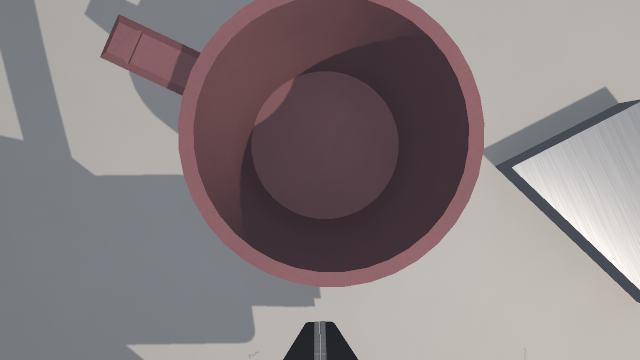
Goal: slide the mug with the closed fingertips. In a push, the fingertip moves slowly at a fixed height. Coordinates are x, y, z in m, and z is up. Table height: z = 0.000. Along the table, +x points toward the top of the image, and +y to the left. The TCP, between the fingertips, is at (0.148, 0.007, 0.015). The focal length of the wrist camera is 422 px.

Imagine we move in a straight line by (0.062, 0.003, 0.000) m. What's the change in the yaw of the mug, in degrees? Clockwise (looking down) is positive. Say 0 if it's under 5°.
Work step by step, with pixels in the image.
The push goes from (319, 326) to (311, 175).
In the image, it goes mostly up.
The center of mass is at (309, 135).
The push's line passes through the center of mass.
Pushing up, through the center of mass, slides it with almost no turn.
Answer: 0

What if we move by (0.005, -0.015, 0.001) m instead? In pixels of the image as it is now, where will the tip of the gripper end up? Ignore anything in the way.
(357, 315)

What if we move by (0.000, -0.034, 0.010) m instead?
(406, 335)
